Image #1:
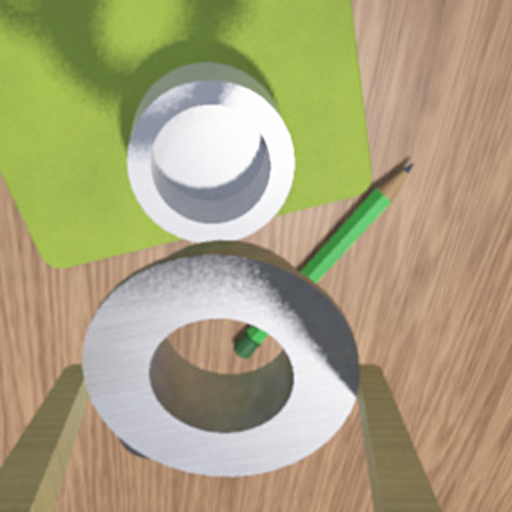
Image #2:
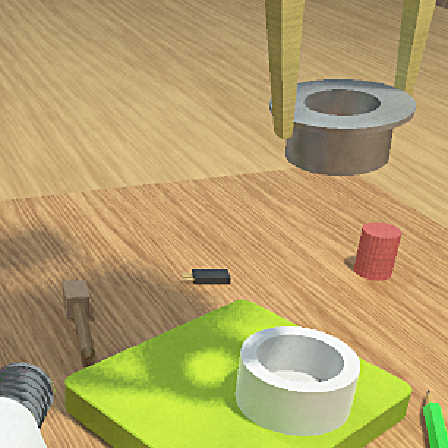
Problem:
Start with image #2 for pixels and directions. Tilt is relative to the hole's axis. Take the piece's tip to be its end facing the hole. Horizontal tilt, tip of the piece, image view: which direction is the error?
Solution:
Right

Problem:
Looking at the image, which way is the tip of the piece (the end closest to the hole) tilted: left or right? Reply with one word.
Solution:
right

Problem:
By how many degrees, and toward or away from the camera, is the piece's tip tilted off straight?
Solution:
4.2 degrees, away from the camera.
